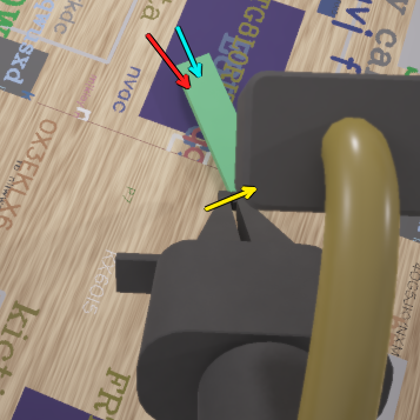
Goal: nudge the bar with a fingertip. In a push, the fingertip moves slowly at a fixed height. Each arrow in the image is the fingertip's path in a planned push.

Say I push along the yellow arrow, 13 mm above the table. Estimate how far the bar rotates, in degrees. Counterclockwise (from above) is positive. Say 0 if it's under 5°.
19
